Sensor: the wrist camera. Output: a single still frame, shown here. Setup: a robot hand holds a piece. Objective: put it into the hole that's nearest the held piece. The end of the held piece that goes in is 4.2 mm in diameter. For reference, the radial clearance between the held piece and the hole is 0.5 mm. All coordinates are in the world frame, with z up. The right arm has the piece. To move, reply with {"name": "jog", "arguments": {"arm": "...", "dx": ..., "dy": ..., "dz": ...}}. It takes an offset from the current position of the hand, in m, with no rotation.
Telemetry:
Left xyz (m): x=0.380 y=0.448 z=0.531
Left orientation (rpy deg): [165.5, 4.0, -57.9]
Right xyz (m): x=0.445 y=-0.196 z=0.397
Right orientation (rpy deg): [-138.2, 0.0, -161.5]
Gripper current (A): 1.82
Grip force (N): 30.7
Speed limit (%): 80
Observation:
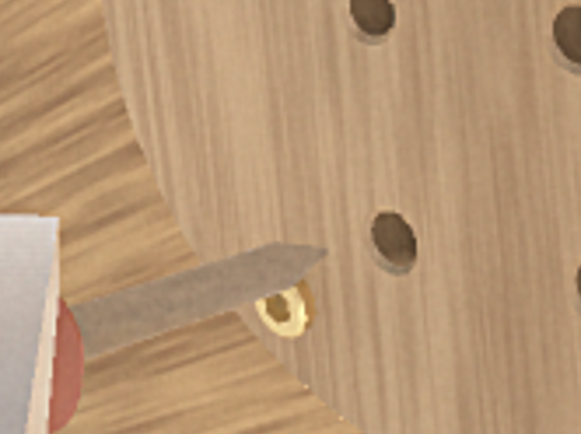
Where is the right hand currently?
x=0.445 y=-0.196 z=0.397

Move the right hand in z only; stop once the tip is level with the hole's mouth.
{"name": "jog", "arguments": {"arm": "right", "dx": 0.000, "dy": 0.000, "dz": -0.009}}

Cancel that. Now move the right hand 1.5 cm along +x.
{"name": "jog", "arguments": {"arm": "right", "dx": 0.015, "dy": 0.000, "dz": 0.000}}
